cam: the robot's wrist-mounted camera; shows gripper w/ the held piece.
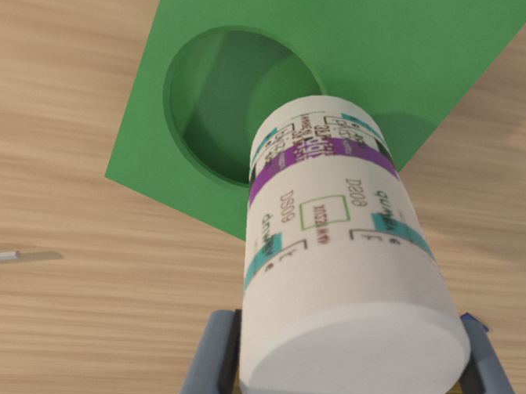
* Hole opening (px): (250, 122)
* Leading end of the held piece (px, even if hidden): (319, 164)
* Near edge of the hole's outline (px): (250, 33)
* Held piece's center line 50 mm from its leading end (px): (333, 242)
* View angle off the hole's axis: 23 deg
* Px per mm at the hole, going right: 2.5
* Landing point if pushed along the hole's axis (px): (318, 148)
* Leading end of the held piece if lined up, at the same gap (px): (247, 137)
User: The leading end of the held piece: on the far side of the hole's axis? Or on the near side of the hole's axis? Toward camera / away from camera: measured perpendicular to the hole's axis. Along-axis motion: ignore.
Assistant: Far side
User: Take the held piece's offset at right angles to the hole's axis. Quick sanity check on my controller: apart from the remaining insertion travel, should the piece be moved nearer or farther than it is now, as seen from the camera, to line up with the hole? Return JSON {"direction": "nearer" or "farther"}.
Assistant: {"direction": "nearer"}
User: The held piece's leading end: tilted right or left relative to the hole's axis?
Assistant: Left
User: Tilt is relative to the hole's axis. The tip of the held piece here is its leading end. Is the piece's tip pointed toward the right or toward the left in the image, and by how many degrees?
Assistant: Toward the left, 4°
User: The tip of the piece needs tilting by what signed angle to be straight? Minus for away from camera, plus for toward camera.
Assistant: -2°
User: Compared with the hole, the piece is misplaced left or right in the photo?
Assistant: Right
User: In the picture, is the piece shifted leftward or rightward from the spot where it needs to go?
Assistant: It's shifted rightward.
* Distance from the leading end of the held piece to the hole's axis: 29.9 mm
